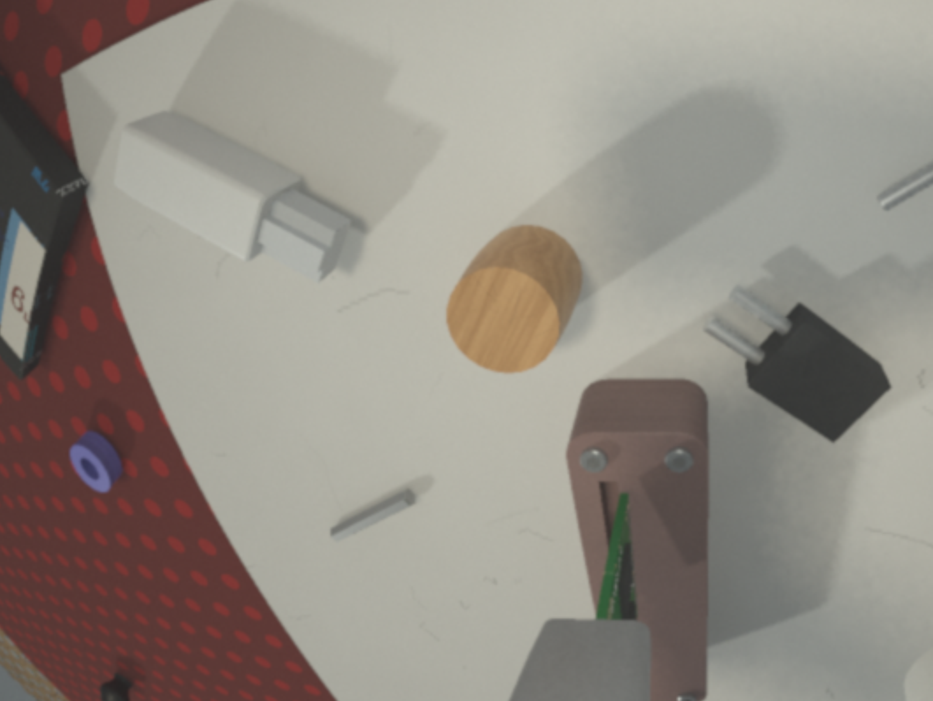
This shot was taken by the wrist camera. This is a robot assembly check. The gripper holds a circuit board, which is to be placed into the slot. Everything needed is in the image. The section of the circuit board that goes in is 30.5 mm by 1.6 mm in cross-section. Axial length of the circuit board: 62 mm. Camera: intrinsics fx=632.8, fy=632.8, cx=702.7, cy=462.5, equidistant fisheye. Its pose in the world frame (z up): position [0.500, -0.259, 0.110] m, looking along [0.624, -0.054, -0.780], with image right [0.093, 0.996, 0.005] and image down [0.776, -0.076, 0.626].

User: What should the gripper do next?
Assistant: Swing the circuit board's rear end 8.9 degrees away from the camera, pivoting on its tip. Shift the circuit board 3 mm left. Then slide it straight in.
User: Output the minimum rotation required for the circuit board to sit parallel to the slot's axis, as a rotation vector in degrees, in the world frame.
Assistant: [1, 9, 0]
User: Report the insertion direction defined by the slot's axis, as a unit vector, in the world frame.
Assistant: [0.00, 0.00, -1.00]
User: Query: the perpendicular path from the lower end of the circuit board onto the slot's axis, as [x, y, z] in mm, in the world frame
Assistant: [-0.2, -3.2, 0.0]
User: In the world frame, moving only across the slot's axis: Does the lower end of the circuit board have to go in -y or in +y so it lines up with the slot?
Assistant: -y
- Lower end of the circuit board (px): (629, 555)
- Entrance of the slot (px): (615, 541)
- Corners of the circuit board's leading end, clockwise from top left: (620, 492), (628, 492), (638, 610), (630, 610)
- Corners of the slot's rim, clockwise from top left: (598, 481), (617, 481), (630, 591), (614, 591)
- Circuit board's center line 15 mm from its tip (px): (622, 605)
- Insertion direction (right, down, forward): [-0.01, -0.63, 0.78]
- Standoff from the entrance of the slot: 4 mm
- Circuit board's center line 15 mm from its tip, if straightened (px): (623, 614)
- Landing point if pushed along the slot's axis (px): (631, 541)
